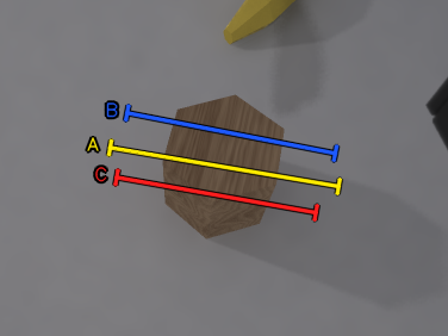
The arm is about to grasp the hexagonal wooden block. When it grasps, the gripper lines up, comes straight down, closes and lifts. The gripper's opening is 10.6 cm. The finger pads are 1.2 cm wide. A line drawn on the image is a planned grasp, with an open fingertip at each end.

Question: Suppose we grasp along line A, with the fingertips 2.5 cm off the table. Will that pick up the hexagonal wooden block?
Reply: Yes
